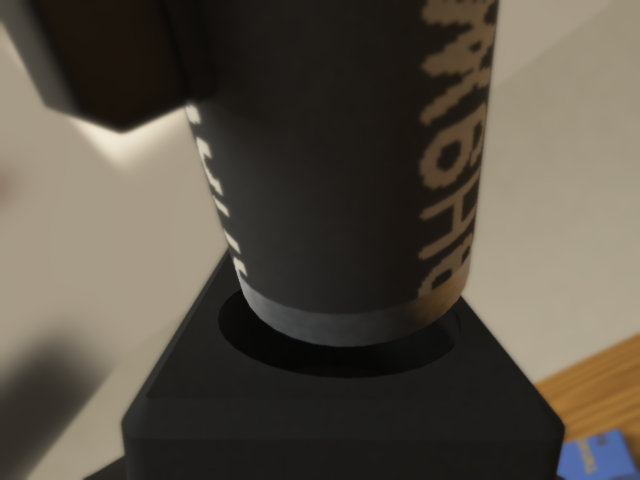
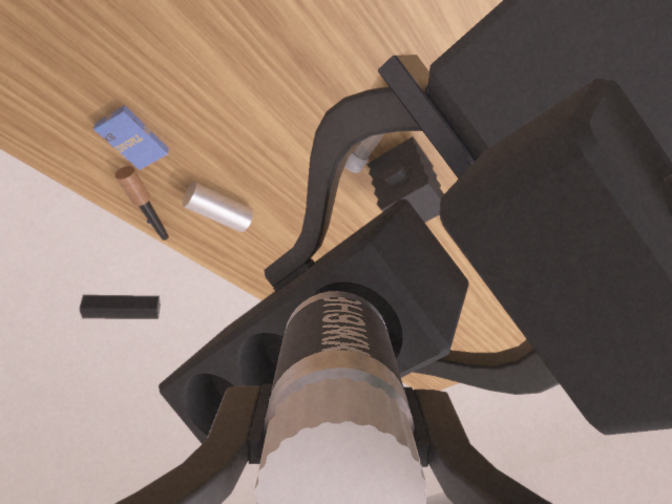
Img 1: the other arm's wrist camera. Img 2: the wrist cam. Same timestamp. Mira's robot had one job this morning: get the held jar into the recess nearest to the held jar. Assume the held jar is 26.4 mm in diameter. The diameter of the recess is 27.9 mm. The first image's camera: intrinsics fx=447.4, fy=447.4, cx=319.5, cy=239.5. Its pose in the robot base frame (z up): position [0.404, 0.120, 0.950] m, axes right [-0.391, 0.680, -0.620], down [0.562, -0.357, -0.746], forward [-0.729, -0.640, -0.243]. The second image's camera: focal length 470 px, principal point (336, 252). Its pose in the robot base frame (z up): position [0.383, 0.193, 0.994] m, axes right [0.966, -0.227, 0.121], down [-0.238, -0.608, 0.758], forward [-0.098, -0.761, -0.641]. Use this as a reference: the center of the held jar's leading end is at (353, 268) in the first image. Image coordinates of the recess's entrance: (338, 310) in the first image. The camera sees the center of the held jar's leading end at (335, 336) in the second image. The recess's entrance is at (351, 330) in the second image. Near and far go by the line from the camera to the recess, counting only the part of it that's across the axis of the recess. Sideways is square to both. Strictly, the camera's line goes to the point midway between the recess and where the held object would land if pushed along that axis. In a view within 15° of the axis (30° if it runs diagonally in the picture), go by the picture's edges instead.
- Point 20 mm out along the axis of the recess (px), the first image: (344, 136)
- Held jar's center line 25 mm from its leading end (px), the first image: (330, 51)
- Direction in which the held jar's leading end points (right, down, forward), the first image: [0.12, 0.79, 0.61]
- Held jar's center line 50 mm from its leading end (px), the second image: (340, 471)
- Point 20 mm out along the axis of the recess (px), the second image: (322, 372)
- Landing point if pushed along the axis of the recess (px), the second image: (341, 328)
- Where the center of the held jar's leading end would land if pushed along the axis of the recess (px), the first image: (351, 303)
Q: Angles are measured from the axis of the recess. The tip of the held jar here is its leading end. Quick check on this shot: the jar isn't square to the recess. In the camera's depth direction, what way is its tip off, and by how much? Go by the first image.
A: Away from the camera, 22.1°
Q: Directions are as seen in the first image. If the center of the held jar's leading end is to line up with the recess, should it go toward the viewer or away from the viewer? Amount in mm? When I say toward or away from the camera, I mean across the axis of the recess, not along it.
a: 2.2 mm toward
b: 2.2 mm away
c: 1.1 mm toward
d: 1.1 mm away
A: a
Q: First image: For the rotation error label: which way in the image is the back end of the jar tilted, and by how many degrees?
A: Left, 6.6°
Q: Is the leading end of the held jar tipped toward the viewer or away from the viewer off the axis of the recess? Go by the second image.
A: Away
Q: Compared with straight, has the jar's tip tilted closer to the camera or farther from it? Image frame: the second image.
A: Farther from the camera.
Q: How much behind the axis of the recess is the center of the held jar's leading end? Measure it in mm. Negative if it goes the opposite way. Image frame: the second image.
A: 1.4
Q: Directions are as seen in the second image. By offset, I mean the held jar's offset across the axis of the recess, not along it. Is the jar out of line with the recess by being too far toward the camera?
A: No
